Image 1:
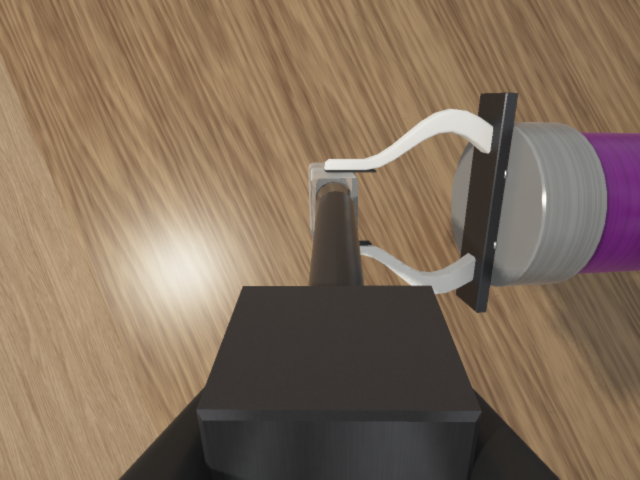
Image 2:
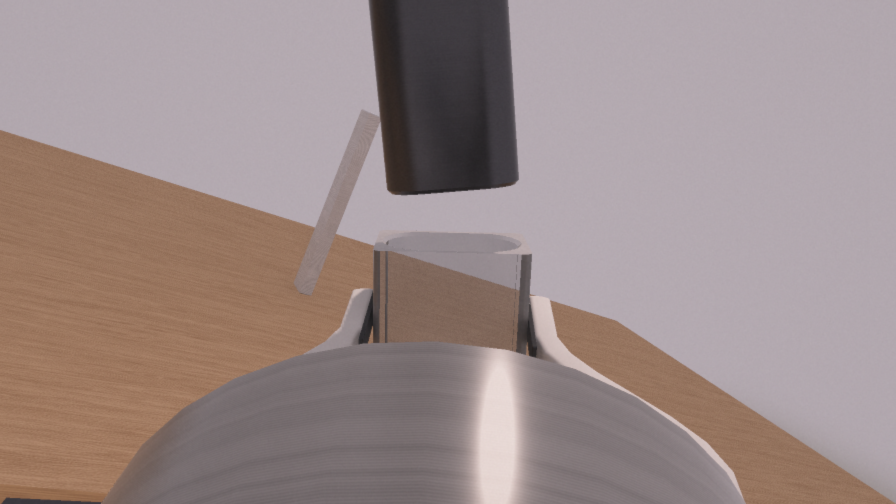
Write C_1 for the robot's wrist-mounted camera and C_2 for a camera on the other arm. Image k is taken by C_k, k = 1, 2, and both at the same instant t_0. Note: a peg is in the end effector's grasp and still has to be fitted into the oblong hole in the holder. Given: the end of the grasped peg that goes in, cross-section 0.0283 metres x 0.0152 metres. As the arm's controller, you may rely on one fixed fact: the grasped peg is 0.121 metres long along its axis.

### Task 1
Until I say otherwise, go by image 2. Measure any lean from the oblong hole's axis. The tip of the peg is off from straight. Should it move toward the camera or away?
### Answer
away
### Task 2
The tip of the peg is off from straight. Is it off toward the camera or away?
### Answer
toward
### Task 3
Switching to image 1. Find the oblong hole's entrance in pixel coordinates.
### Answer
(334, 216)
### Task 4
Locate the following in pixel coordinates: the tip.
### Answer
(335, 224)
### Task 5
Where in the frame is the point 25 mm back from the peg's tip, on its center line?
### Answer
(336, 250)
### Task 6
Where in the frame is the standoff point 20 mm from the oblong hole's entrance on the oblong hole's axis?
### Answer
(337, 229)
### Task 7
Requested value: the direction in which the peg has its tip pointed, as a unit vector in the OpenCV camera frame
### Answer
[0.03, -0.40, 0.91]
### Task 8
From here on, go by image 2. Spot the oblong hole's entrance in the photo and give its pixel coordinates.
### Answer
(452, 241)
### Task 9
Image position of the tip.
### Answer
(453, 188)
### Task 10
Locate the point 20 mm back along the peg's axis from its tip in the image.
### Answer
(445, 92)
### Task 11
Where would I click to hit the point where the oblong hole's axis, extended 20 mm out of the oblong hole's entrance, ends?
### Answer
(455, 149)
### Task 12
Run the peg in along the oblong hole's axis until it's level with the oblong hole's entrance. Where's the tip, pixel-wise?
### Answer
(451, 241)
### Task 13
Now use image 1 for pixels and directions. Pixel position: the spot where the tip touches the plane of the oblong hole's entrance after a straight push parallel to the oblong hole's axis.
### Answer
(334, 216)
